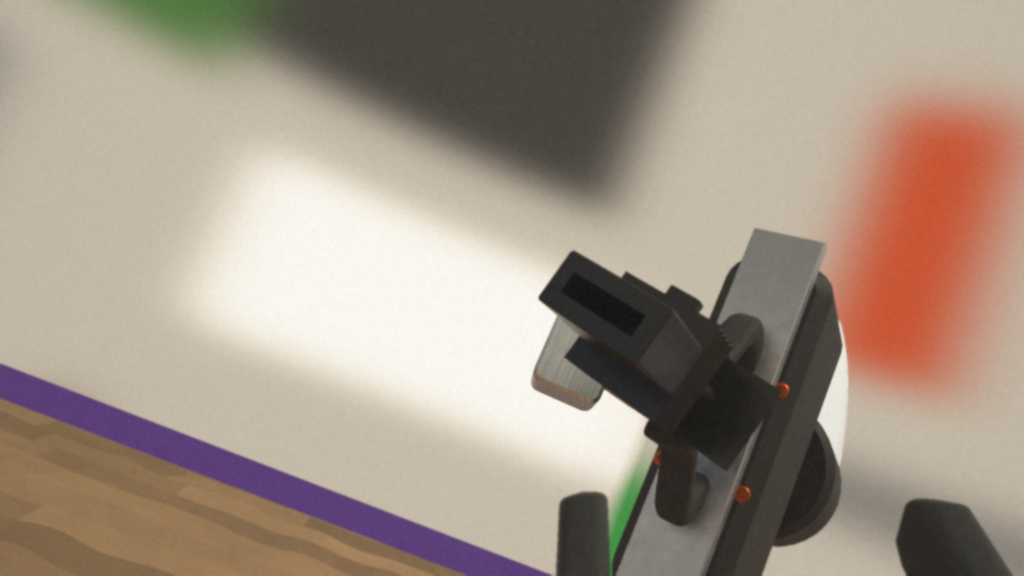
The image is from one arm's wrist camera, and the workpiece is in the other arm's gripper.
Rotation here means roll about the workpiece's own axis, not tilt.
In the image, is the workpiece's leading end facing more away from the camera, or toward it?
toward
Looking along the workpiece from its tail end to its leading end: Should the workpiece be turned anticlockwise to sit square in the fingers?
no
